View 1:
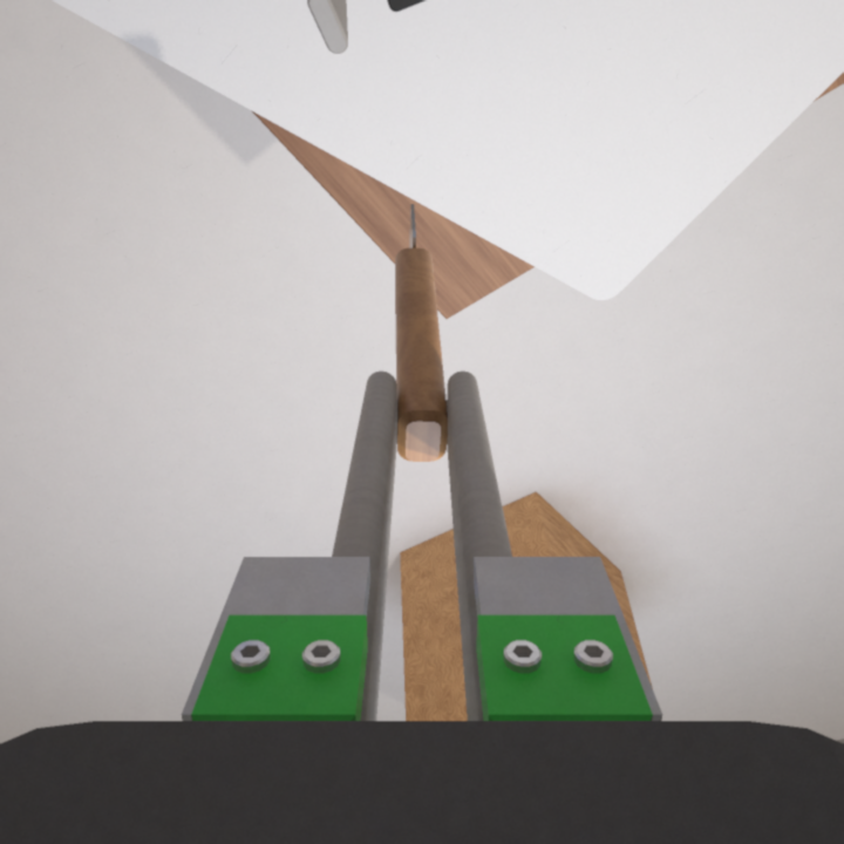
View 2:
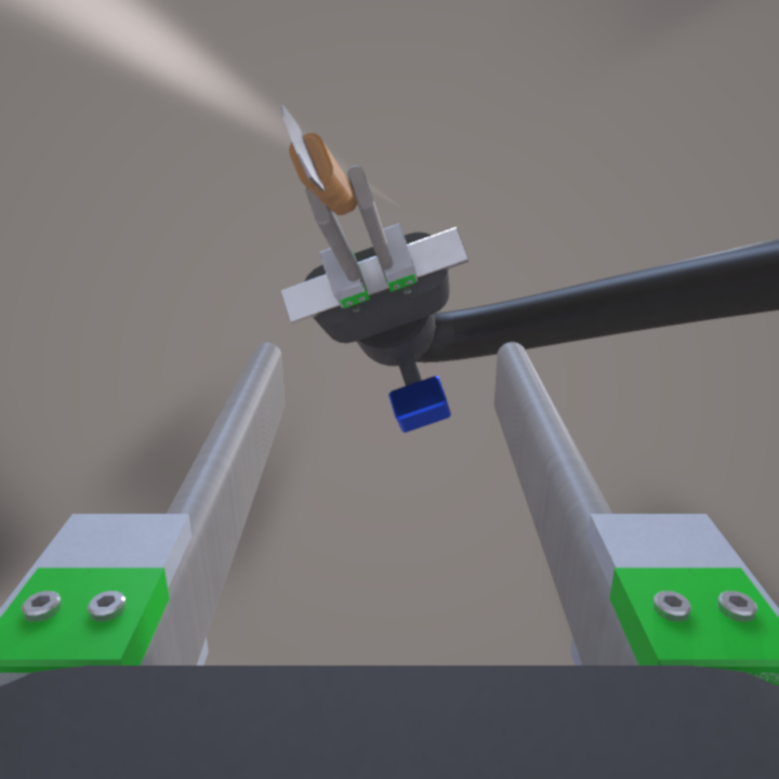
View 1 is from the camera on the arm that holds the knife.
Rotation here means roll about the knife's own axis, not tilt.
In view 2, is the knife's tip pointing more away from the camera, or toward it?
toward
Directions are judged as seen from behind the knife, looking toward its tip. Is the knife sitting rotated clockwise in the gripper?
yes
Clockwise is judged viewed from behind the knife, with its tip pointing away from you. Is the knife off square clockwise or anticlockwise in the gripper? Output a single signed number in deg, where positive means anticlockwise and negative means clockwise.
-2
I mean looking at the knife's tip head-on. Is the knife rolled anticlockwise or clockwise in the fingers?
anticlockwise
